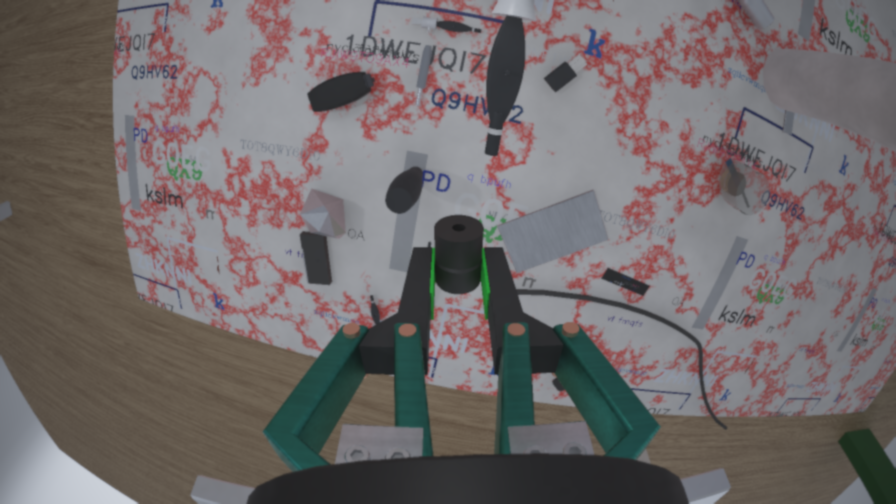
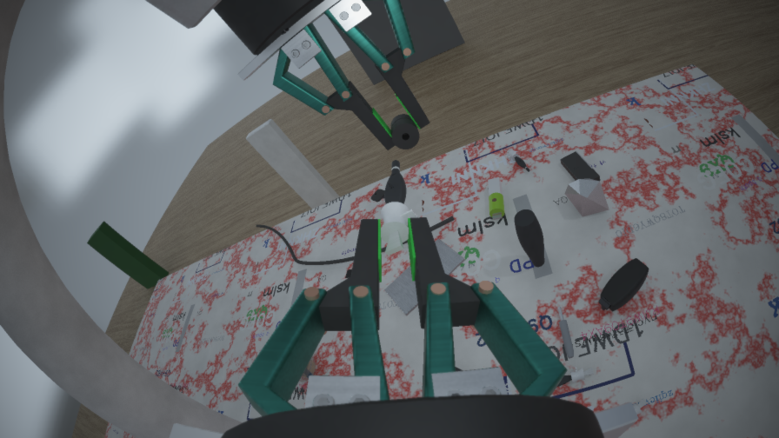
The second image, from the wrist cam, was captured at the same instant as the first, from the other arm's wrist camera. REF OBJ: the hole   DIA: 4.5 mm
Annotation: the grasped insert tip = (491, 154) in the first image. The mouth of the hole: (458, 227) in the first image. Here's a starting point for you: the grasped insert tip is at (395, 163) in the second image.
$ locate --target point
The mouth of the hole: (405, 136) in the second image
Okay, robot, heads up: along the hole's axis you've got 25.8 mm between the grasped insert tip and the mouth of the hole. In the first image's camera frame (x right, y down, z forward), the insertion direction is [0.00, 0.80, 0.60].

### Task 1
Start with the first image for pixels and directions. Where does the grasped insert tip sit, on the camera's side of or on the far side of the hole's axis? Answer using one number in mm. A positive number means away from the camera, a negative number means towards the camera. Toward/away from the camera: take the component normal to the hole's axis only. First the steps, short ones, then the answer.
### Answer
The first image: tip at (491, 154), hole at (458, 227)
The second image: tip at (395, 163), hole at (405, 136)
Let g be the gap along the axis, d the offset away from the first image's camera, and s the offset to the right in the first image
s ≈ 9.3 mm
In the first image it looks 22.4 mm out along the axis: 0.83 g + 0.55 d - 0.02 s = 22.4
In the second image it looks 12.7 mm out along the axis: 0.32 g + 0.9 d + 0.29 s = 12.7
Solving: g = 26.0 mm, d = 1.9 mm
So: 1.9
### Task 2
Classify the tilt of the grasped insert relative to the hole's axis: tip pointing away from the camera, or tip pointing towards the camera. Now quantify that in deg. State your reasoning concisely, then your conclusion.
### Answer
Tip at (491, 154)
30 mm back along its center line: (507, 56)
If it were straight, that would be at (495, 55)
The difference has a component of 1.7 px away from the camera
At about 0.53 px/mm, that's 1.7 / 0.53 = 3.2 mm
Its back end leans asin(3.2 / 30) = 6° that way, so its tip points towards the camera
So: Towards, 6°
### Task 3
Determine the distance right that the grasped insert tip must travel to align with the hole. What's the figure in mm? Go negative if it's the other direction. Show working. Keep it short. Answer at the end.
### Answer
Tip at (491, 154), hole at (458, 227)
Gap along the axis ≈ 25.8 mm
Pushed straight in, it lands at (486, 225)
Its miss has a component of 27.9 px right
Scale that way ≈ 3.0 px/mm
Offset = 27.9 / 3.0 = 9.3 mm
So: -9.3
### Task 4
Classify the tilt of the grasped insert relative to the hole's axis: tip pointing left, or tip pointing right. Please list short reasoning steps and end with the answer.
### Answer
Tip at (491, 154)
30 mm back along its center line: (507, 56)
If it were straight, that would be at (495, 55)
The difference has a component of 13.0 px right
At about 3.61 px/mm, that's 13.0 / 3.61 = 3.6 mm
Its back end leans asin(3.6 / 30) = 7° that way, so its tip points left
So: Left
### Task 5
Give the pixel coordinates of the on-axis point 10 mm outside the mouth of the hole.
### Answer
(459, 201)
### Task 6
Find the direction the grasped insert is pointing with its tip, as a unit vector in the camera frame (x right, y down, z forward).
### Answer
[-0.13, 0.85, 0.52]
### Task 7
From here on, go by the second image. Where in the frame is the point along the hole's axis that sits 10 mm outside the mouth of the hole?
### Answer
(406, 142)
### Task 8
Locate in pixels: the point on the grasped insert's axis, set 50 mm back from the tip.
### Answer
(394, 226)
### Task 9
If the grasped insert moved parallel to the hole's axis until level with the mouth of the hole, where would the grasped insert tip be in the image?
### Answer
(393, 146)
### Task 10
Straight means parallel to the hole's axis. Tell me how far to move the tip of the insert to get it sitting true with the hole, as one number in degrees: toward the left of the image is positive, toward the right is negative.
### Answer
4°
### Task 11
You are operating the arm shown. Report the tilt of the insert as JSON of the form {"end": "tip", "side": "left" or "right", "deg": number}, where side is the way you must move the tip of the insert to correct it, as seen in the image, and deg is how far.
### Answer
{"end": "tip", "side": "left", "deg": 4}
